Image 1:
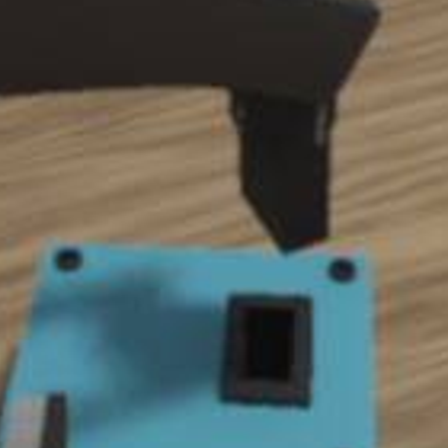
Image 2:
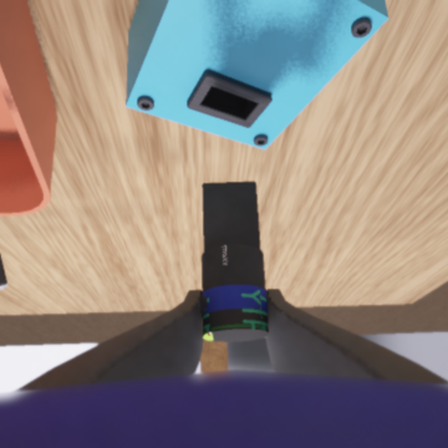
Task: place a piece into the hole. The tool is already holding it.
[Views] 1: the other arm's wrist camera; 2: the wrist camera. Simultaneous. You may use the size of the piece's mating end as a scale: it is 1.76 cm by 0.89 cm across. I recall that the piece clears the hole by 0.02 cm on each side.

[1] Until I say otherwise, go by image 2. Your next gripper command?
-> Roll the piece 28 degrees clockwise, as seen from its tail end. Move the piece 1.5 mm right and 2.8 mm toward the camera. Then guide it straight in.
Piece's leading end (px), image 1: (283, 218)
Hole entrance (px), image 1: (268, 342)
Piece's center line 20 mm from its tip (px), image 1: (282, 129)
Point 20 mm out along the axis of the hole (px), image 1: (266, 265)
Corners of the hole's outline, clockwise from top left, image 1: (246, 305), (294, 307), (291, 381), (240, 378)
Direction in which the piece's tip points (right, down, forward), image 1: [0.06, 0.85, 0.53]
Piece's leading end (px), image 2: (229, 188)
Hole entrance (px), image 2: (229, 104)
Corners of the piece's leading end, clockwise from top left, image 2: (203, 182), (254, 180), (253, 194), (205, 196)
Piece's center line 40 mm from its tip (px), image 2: (234, 304)
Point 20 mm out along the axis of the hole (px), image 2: (232, 153)
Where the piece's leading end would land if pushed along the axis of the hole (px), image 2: (225, 110)
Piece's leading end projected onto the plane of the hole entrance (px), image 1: (284, 342)
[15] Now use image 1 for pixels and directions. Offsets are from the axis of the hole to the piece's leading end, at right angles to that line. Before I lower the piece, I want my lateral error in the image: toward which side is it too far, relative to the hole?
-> The right.
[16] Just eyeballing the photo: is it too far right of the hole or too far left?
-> It's too far right.
